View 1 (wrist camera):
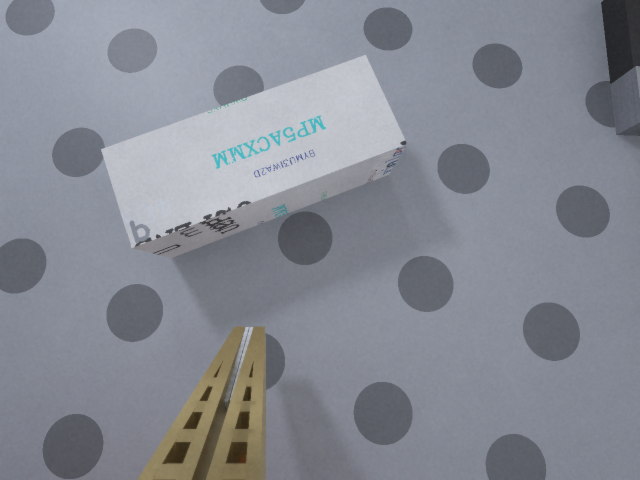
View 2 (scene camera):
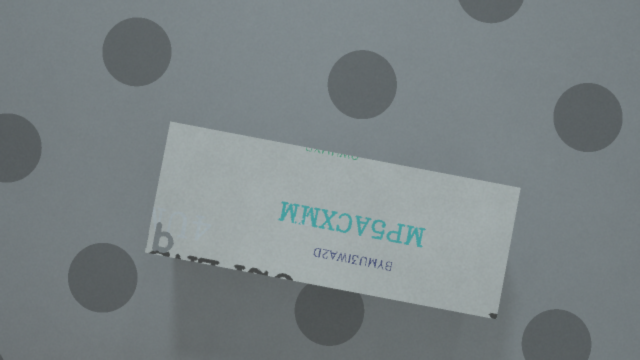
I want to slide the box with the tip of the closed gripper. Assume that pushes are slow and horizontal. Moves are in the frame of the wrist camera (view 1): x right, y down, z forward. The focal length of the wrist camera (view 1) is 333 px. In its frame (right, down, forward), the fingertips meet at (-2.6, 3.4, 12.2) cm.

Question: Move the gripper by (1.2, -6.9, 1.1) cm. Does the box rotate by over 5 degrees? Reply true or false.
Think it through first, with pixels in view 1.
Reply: The push goes from (250, 332) to (287, 152).
In view 1, it goes mostly up.
The center of mass is at (261, 163). Projected to the push's height, it's at (260, 159).
The push's line passes right of the center of mass.
Pushing up, right of the center of mass, turns it counterclockwise.
Answer: true

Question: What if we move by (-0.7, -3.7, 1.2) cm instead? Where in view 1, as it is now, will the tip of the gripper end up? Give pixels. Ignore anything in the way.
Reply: (239, 232)

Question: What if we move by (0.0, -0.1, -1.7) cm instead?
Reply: (239, 343)

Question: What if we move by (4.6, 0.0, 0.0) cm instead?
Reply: (374, 332)

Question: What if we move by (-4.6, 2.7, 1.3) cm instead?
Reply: (144, 388)
